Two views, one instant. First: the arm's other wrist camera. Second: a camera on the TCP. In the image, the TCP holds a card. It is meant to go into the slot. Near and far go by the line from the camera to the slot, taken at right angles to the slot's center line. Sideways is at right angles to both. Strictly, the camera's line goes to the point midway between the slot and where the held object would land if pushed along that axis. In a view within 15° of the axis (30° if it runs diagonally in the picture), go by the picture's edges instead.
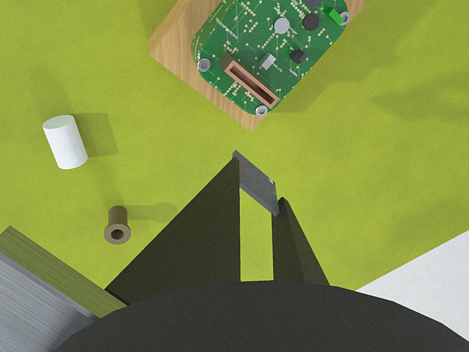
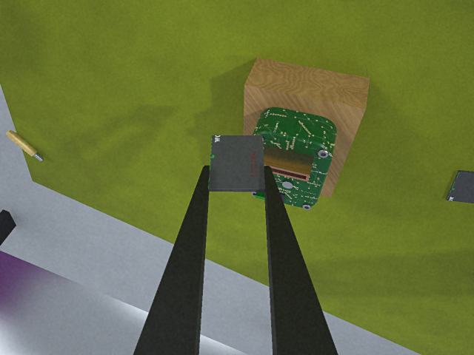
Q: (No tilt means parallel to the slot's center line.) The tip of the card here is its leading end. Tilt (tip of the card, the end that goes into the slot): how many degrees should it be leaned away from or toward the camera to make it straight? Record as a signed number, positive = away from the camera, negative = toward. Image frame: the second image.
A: -5°
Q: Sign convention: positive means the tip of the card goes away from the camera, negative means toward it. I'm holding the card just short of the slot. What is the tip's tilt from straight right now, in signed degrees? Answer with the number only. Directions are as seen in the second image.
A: 5
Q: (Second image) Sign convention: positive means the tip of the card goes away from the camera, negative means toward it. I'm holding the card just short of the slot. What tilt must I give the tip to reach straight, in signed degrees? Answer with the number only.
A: -5
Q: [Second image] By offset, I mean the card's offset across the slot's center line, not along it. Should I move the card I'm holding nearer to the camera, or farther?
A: I should move it farther.
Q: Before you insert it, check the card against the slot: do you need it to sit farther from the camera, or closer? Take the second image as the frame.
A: Farther
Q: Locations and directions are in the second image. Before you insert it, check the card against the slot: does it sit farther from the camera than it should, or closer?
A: Closer
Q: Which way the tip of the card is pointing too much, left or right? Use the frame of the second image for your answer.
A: It points too much to the left.
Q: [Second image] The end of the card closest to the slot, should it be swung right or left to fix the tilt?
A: It should be swung right.
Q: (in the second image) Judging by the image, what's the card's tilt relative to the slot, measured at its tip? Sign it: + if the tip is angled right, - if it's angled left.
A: -17°
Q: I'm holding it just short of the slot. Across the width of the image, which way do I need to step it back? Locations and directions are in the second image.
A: To the right.
